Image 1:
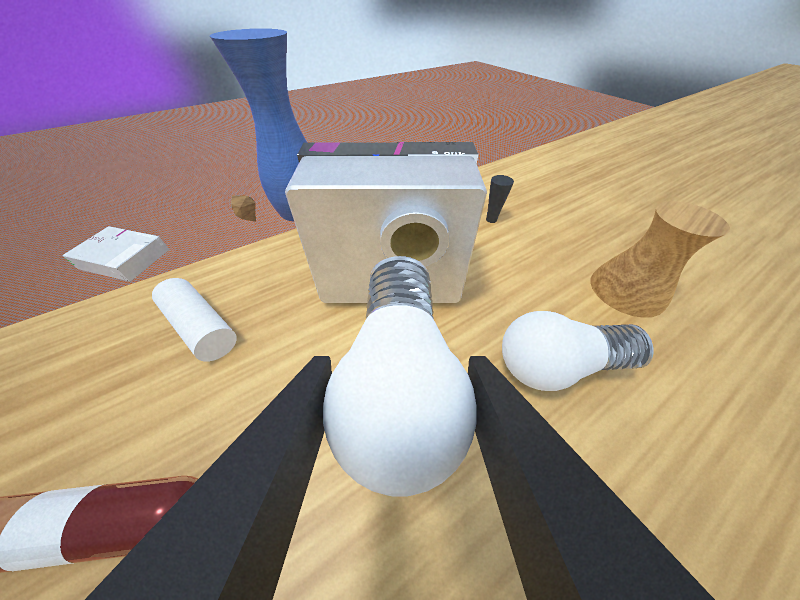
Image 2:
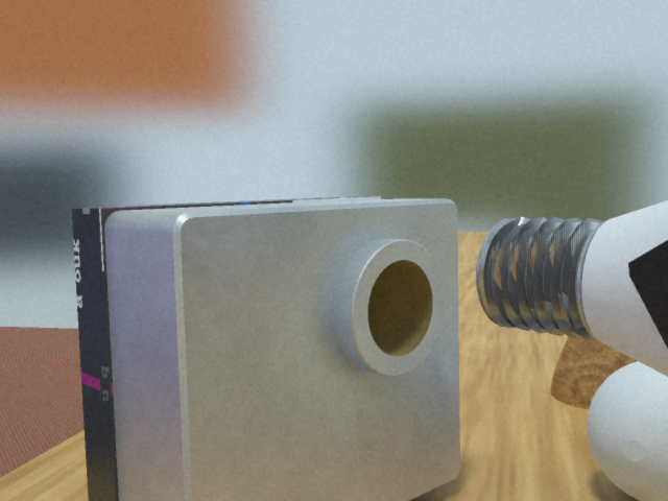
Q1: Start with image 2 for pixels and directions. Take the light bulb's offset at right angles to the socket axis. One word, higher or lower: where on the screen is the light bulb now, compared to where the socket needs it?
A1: higher

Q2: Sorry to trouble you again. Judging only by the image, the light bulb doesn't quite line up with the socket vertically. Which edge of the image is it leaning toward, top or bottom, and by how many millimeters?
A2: Top, 12.1 mm

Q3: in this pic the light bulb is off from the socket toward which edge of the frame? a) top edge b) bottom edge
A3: a

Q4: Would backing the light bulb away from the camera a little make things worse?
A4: No

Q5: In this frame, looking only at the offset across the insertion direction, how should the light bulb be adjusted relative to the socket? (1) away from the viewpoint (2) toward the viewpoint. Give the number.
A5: 1
